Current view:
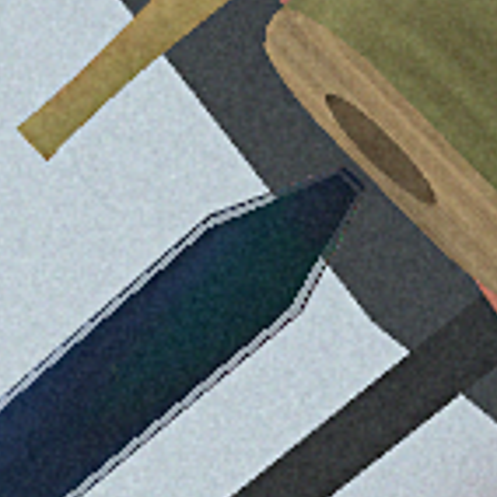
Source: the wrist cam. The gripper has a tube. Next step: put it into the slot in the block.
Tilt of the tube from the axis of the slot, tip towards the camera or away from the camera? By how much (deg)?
0 degrees

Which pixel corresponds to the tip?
(353, 178)

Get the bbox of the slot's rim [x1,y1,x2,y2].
[325, 93, 436, 205]

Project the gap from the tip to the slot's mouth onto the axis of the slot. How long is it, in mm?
3.2 mm

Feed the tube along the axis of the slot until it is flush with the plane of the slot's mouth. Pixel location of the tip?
(383, 153)
